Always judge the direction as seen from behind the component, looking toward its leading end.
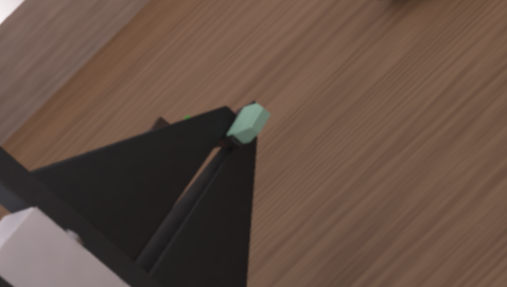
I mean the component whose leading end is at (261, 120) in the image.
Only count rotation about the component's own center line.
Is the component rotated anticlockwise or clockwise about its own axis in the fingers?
Clockwise
